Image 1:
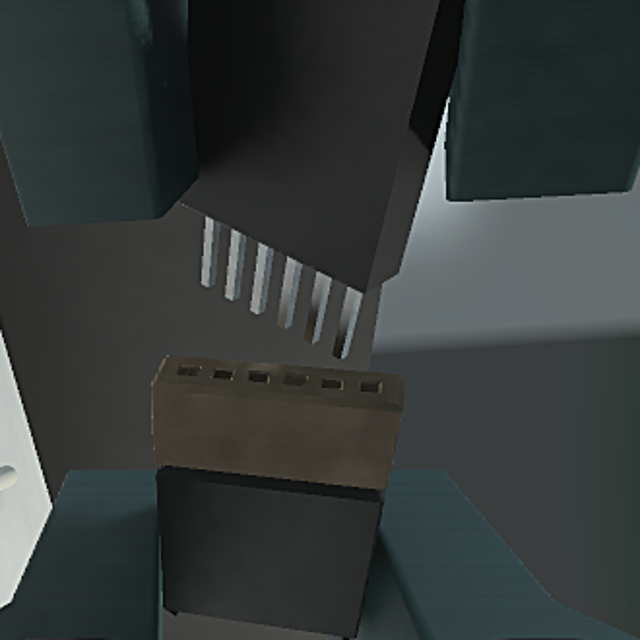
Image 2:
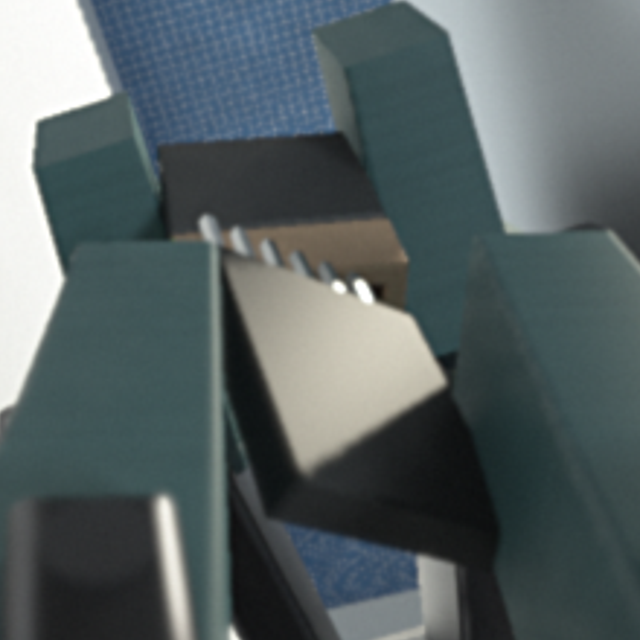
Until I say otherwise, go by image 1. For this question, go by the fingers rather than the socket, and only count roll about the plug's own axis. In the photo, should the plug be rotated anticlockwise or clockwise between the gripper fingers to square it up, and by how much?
It should be rotated 32° anticlockwise between the fingers.
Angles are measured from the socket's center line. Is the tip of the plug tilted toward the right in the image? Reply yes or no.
no
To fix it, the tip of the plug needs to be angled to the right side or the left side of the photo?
It needs to be angled to the right side.
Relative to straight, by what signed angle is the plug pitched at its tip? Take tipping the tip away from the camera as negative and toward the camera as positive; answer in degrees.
-5°
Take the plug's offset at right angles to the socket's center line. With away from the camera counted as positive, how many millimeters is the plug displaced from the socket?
5.6 mm
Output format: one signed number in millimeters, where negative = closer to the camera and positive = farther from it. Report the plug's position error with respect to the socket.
5.6
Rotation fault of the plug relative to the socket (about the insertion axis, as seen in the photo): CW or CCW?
CW
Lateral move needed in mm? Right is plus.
0.7 mm
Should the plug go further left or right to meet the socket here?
right
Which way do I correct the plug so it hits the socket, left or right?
right
